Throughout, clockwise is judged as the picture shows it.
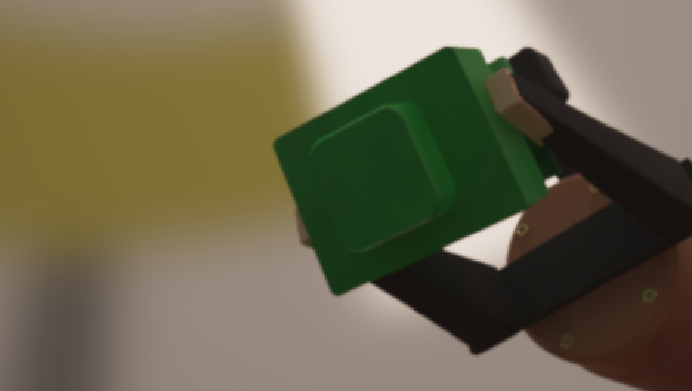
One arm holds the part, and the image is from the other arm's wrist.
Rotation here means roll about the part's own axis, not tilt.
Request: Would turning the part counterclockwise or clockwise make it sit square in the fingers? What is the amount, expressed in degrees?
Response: Counterclockwise, 6 degrees
